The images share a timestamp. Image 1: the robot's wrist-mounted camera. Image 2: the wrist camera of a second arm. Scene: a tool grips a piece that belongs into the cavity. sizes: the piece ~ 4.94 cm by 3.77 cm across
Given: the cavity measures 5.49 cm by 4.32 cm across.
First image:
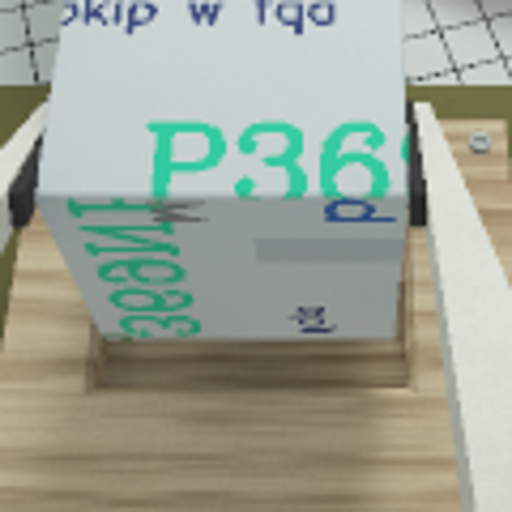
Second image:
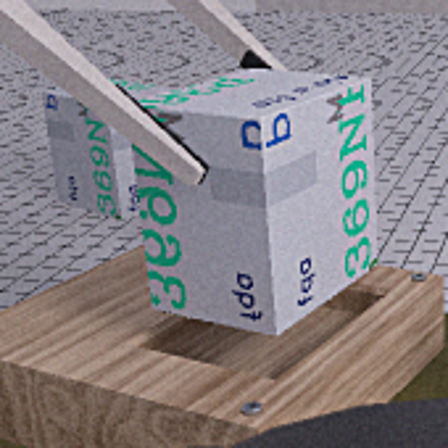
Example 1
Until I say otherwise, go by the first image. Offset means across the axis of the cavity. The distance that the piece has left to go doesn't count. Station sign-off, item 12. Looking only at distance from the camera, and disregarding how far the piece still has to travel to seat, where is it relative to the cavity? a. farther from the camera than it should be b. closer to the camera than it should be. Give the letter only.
a
